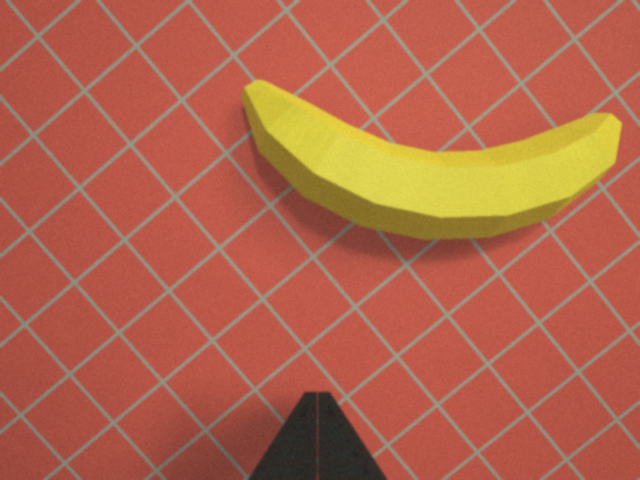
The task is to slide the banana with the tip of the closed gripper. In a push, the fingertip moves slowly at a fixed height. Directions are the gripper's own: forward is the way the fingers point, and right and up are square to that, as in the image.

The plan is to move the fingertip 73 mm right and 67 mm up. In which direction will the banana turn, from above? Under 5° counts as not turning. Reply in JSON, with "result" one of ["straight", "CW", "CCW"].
{"result": "CCW"}

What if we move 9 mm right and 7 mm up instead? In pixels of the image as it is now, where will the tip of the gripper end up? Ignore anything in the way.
(342, 386)

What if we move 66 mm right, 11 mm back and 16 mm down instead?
(534, 478)
